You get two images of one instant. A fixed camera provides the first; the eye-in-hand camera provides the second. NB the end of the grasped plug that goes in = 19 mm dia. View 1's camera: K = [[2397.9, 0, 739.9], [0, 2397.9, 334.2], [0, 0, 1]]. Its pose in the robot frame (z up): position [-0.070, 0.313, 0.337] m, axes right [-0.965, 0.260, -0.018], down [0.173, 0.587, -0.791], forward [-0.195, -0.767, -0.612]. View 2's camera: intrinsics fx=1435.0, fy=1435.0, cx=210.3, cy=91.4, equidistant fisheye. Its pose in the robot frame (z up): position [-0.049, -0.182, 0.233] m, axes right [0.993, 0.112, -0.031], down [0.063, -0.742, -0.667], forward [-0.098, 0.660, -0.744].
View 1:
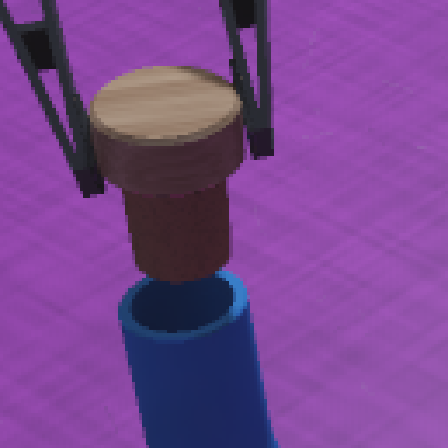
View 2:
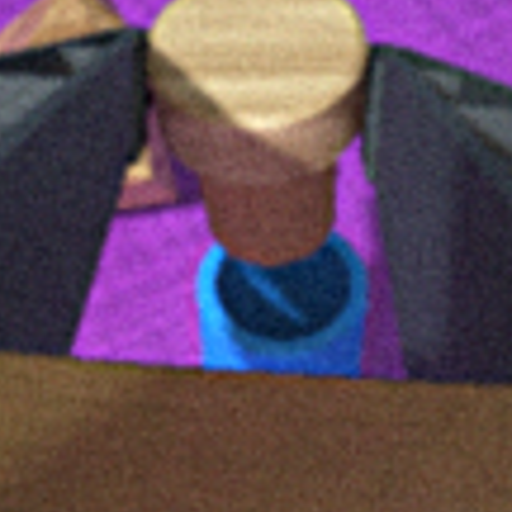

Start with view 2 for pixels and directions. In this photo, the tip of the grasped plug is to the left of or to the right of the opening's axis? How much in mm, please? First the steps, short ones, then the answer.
Lower end at (271, 211), opening at (282, 282)
Gap along the axis ≈ 12.7 mm
Pushed straight in, it lands at (271, 264)
Its miss has a component of 11.7 px left
Scale that way ≈ 7.03 px/mm
Offset = 11.7 / 7.03 = 1.7 mm
Answer: left, 1.7 mm

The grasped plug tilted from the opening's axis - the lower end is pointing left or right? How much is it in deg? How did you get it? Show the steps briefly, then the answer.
Lower end at (271, 211)
30 mm back along its center line: (257, 58)
If it were straight, that would be at (271, 60)
The difference has a component of 14.7 px left
At about 8.32 px/mm, that's 14.7 / 8.32 = 1.8 mm
Its tail end leans asin(1.8 / 30) = 3° that way, so its lower end points right
Answer: right, 3°

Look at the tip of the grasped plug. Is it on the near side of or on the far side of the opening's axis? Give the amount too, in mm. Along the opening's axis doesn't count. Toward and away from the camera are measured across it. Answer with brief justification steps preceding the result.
View 2: lower end at (271, 211), opening at (282, 282)
View 1: lower end at (183, 254), opening at (182, 301)
Let g be the gap along the axis, d the offset away from view 2's camera, and s the offset to the right in view 2
s ≈ -1.7 mm
In view 2 it looks 9.6 mm out along the axis: 0.56 g + 0.83 d + 0.01 s = 9.6
In view 1 it looks 8.6 mm out along the axis: 0.81 g - 0.58 d - 0.03 s = 8.6
Solving: g = 12.7 mm, d = 3.0 mm
Answer: far side, 3.0 mm
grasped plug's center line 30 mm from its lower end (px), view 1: (166, 117)
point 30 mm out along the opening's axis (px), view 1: (156, 170)
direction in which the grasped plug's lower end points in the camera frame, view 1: [-0.04, 0.80, 0.60]
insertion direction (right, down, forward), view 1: [0.02, 0.79, 0.61]
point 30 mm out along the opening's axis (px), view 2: (284, 147)
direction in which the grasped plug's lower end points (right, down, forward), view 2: [0.09, 0.67, 0.73]
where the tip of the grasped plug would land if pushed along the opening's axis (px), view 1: (193, 308)

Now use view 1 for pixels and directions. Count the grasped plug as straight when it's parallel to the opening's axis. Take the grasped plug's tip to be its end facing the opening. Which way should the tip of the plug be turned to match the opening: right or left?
Right

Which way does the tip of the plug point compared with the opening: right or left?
Left
